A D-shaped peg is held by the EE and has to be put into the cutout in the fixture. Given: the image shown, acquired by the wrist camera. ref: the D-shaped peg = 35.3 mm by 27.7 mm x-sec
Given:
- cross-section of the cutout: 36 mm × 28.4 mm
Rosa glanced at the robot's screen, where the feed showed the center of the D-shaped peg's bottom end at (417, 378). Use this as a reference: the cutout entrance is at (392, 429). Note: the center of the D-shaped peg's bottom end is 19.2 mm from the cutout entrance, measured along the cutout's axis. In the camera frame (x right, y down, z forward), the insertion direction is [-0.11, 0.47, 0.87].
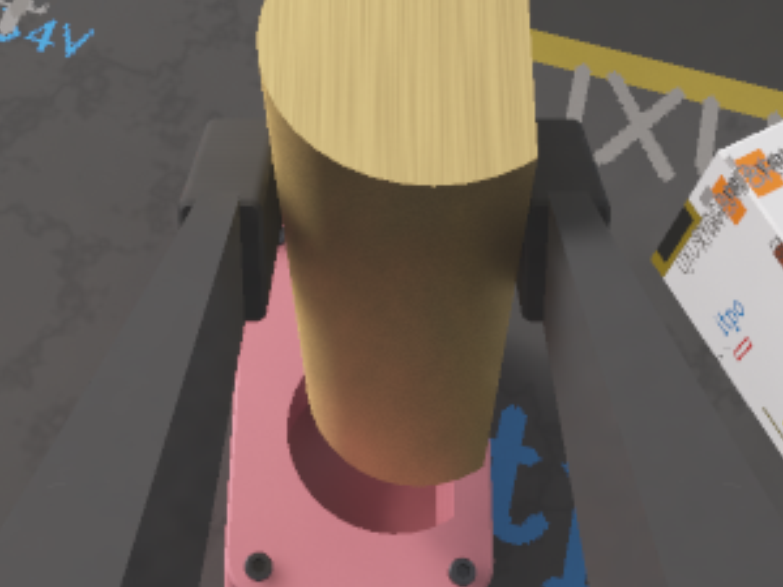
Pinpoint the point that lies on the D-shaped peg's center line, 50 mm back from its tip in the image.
(423, 231)
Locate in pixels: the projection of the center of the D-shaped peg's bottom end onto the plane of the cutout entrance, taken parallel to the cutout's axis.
(403, 418)
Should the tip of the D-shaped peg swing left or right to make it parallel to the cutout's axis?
left
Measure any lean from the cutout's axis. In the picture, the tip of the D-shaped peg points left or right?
right
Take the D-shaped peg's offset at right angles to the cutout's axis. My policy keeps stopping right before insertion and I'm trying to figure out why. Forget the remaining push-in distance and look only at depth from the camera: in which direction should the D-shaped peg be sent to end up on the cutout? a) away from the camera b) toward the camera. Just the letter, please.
b
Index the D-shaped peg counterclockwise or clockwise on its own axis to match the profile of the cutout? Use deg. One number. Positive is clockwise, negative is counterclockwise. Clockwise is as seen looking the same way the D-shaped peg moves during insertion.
0
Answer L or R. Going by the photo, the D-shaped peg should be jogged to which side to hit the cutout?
L
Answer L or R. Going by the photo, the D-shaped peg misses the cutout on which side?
R
